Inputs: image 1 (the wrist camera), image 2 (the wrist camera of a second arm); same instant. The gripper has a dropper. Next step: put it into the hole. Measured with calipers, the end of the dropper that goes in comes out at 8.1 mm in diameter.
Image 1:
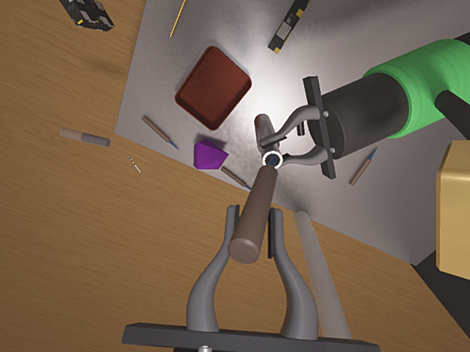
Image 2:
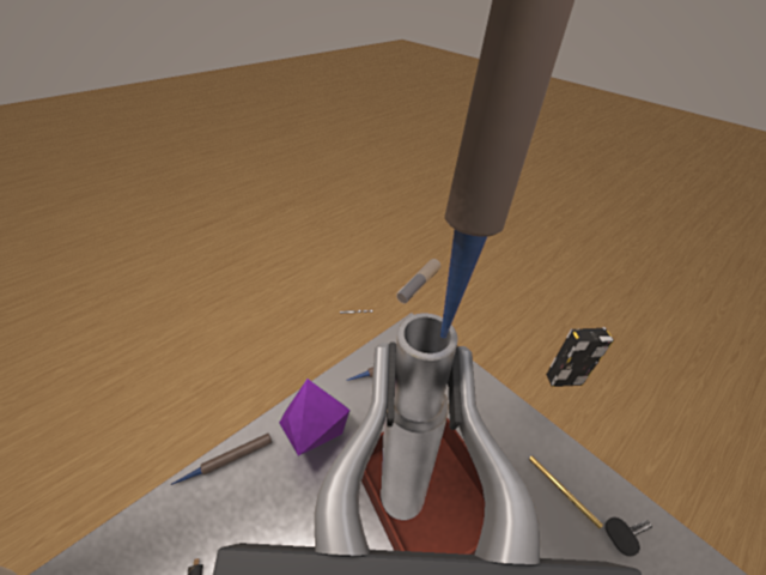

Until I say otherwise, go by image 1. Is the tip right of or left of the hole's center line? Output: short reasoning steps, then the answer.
Tip at (273,156), hole at (272,160)
Gap along the axis ≈ 1.6 mm
Pushed straight in, it lands at (273,155)
Its miss has a component of 2.0 px right
Scale that way ≈ 1.24 px/mm
Offset = 2.0 / 1.24 = 1.6 mm
So: right
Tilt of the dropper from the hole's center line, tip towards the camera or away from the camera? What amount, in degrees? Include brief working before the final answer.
Tip at (273,156)
50 mm back along its center line: (264,184)
If it were straight, that would be at (282,187)
The difference has a component of 6.3 px towards the camera
At about 1.39 px/mm, that's 6.3 / 1.39 = 4.5 mm
Its tail end leans asin(4.5 / 50) = 5° that way, so its tip points away from the camera
So: away, 5°
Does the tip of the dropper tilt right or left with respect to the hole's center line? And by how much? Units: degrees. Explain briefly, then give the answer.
Tip at (273,156)
50 mm back along its center line: (264,184)
If it were straight, that would be at (282,187)
The difference has a component of 16.3 px left
At about 1.63 px/mm, that's 16.3 / 1.63 = 10.0 mm
Its tail end leans asin(10.0 / 50) = 12° that way, so its tip points right
So: right, 12°
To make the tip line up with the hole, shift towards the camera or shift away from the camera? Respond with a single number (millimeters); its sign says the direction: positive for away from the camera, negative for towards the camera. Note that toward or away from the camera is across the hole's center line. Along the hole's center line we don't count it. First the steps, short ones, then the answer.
Image 1: tip at (273,156), hole at (272,160)
Image 2: tip at (443,336), hole at (427,334)
Let g be the gap along the axis, d the offset away from image 1's camera, and s the offset to the right in image 1
s ≈ 1.6 mm
In image 1 it looks -3.1 mm out along the axis: 0.42 g + 0.91 d - 0.01 s = -3.1
In image 2 it looks 0.2 mm out along the axis: 0.65 g - 0.1 d - 0.76 s = 0.2
Solving: g = 1.5 mm, d = -4.1 mm
So: +4.1
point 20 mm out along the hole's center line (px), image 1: (275,171)
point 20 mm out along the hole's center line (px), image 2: (435,281)
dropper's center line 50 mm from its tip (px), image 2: (494,143)
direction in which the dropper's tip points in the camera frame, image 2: [-0.12, 0.84, 0.53]
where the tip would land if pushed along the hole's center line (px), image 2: (442,340)
